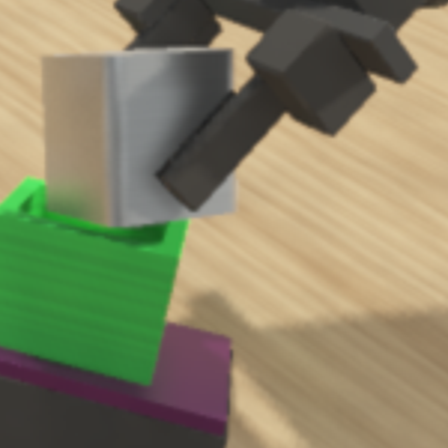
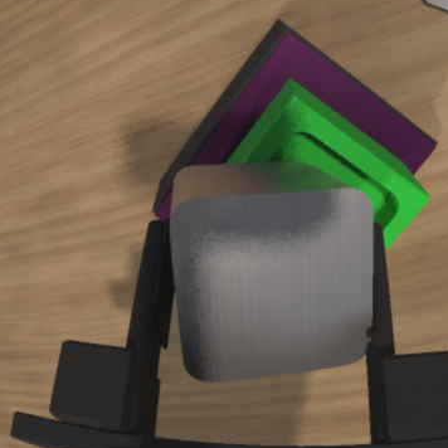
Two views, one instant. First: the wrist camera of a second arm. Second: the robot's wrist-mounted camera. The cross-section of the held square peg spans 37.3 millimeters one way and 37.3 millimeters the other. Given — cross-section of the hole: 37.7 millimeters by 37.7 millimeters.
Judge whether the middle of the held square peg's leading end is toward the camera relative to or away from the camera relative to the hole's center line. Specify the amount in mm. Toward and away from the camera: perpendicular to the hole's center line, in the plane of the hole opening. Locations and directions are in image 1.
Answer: toward, 13.0 mm

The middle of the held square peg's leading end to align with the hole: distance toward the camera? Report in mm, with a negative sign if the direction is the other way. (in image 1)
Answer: -13.0

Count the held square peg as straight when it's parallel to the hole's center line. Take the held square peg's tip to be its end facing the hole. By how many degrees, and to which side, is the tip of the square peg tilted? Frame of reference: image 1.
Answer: 14° to the right

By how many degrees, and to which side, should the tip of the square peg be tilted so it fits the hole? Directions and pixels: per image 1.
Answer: 14° to the left

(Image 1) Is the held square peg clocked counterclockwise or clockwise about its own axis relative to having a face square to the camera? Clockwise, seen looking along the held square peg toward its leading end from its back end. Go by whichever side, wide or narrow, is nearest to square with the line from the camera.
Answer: counterclockwise

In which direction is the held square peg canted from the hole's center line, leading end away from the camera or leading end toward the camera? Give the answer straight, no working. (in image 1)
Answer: toward

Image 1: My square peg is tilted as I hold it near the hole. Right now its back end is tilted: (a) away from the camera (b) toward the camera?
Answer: a

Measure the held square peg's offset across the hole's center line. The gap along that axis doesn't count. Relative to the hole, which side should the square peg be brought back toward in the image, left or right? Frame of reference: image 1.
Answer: Left

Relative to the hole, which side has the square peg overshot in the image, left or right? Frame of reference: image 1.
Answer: Right
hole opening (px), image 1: [96, 212]
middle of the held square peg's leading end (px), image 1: [139, 210]
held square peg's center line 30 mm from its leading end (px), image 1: [135, 91]
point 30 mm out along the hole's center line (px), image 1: [120, 103]
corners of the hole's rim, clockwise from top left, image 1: [40, 183], [171, 214], [161, 247], [14, 211]
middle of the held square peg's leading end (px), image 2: [248, 233]
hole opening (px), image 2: [310, 218]
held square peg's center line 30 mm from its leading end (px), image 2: [268, 273]
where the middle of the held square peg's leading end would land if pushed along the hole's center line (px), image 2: [249, 224]
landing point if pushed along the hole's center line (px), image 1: [133, 233]
